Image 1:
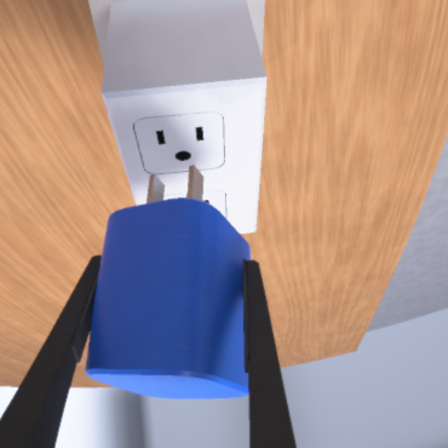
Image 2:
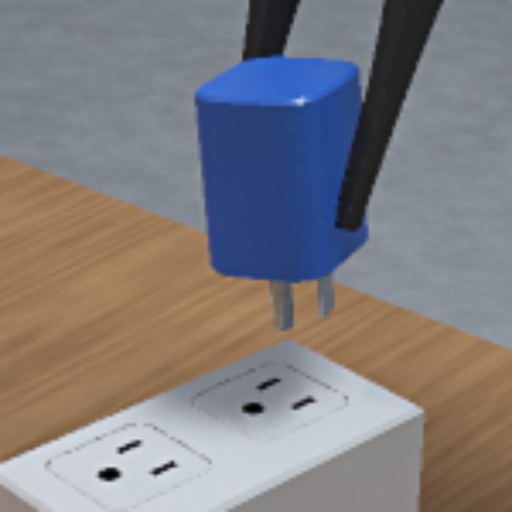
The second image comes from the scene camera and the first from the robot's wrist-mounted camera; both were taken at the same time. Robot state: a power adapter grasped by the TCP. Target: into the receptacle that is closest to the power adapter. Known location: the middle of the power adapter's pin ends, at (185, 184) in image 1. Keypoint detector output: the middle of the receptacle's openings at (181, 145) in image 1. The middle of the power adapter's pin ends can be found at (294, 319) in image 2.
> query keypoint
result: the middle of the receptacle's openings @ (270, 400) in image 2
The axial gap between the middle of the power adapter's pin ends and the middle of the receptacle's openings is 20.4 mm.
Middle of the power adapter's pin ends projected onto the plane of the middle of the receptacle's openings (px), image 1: (180, 131)
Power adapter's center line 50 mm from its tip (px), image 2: (280, 117)
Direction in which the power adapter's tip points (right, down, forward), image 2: [0.06, 0.88, 0.47]
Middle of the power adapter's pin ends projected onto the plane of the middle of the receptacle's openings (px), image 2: (293, 391)
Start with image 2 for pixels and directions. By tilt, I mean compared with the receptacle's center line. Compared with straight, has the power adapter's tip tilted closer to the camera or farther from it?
Closer to the camera.
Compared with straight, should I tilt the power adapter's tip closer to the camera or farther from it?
Farther from the camera.
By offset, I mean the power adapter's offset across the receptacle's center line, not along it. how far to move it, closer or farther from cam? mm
closer, 4.8 mm
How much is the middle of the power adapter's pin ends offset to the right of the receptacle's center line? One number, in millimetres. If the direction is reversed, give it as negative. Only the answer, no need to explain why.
5.6
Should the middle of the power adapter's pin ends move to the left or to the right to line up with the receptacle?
Left
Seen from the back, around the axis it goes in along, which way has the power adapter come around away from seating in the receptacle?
Counterclockwise
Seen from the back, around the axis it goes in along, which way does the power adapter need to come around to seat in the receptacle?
Clockwise
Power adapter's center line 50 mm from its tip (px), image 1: (173, 352)
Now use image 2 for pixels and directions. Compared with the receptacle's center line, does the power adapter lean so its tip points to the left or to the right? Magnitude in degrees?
Right, 5 degrees
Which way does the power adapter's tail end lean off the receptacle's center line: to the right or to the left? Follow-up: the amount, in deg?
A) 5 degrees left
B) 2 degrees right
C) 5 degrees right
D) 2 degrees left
A
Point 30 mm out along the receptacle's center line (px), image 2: (272, 292)
